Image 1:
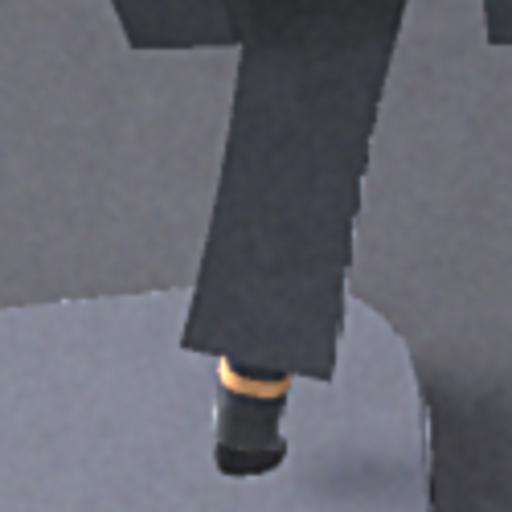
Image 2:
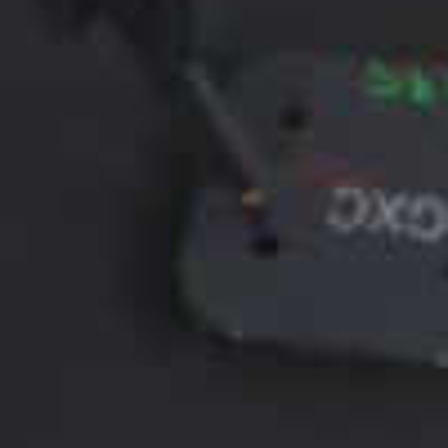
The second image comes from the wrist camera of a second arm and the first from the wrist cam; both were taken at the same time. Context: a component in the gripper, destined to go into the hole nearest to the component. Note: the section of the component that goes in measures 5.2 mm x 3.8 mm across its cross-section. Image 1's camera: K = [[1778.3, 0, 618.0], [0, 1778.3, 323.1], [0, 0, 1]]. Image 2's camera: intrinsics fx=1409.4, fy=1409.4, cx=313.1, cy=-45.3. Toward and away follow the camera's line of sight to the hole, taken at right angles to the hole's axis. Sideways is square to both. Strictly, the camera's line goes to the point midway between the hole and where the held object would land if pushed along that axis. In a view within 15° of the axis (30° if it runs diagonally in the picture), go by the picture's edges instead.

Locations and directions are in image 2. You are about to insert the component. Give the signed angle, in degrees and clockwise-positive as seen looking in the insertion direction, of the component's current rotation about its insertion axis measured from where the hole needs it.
+12.1°

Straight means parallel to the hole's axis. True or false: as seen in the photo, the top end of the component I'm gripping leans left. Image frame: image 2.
True

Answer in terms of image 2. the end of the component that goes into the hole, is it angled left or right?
right

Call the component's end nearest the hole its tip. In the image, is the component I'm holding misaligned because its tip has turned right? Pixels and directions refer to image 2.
Yes

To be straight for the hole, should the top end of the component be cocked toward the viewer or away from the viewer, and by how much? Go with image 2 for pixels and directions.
Toward the viewer, 4.5°

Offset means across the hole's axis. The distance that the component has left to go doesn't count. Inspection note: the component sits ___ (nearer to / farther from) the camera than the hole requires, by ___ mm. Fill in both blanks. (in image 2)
Farther from, 1.6 mm

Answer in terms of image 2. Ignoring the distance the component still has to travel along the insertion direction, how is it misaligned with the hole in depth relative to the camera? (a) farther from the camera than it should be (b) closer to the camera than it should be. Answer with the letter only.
a
